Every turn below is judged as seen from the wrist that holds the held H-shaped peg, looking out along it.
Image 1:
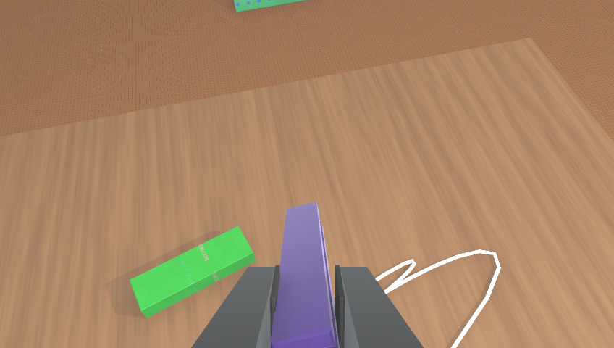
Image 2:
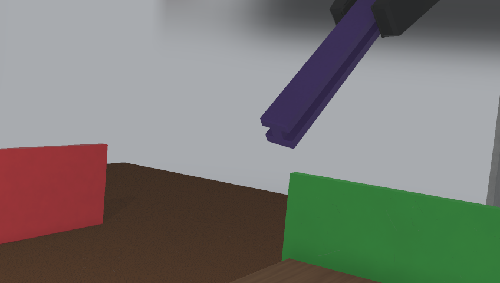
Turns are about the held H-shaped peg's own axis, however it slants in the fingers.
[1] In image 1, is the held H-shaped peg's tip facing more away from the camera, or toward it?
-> Away
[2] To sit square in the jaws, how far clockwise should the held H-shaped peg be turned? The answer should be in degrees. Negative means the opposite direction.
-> 14
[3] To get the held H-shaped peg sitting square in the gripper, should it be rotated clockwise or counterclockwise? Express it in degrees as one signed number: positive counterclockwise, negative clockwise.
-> -14
